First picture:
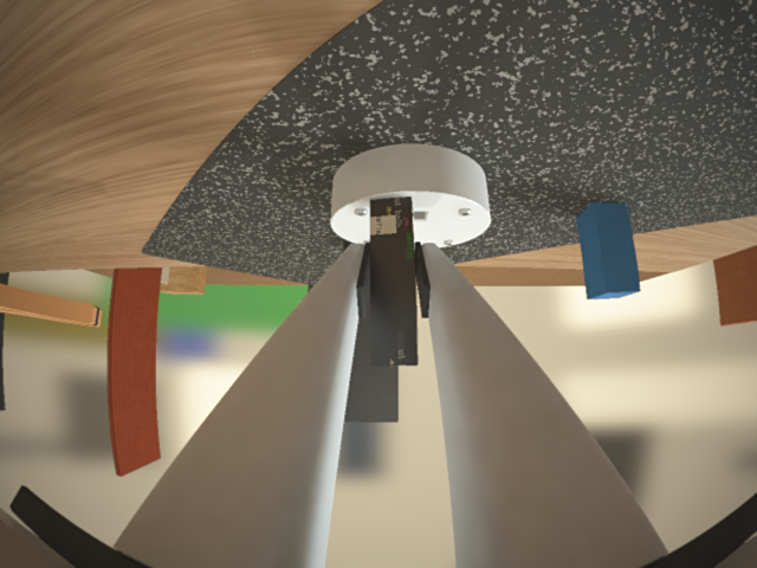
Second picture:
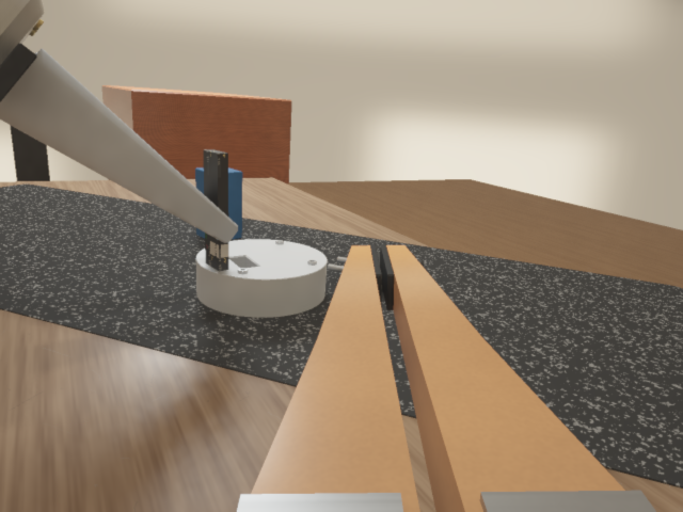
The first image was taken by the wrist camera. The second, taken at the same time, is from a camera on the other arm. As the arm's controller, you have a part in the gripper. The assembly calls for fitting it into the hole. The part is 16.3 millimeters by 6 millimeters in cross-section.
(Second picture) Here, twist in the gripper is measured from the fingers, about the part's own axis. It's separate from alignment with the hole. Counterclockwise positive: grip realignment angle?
-8°
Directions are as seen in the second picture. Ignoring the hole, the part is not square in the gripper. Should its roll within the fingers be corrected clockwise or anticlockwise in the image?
Clockwise
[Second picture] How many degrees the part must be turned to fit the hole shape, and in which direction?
8° clockwise
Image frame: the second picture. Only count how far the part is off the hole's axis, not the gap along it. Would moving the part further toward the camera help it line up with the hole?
No
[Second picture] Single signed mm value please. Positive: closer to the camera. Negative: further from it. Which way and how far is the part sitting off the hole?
10.4
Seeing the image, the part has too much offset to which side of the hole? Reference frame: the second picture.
The left
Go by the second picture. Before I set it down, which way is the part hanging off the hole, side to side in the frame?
Left
